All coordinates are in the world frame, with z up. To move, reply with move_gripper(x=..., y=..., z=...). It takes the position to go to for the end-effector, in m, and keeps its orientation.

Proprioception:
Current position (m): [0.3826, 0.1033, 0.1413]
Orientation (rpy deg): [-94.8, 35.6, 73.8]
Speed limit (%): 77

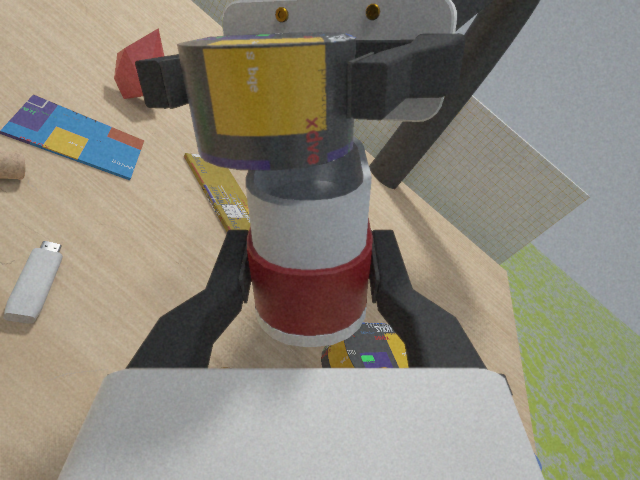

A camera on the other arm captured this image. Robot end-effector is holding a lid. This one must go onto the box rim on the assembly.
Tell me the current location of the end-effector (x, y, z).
[0.3826, 0.1033, 0.1413]
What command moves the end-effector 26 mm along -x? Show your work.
Now at [0.3826, 0.1033, 0.1413]
Move by [-0.0260, 0.0000, 0.0000]
x: 0.3826 - 0.0260 = 0.3566
y: 0.1033 + 0.0000 = 0.1033
z: 0.1413 + 0.0000 = 0.1413
Final answer: move_gripper(x=0.3566, y=0.1033, z=0.1413)
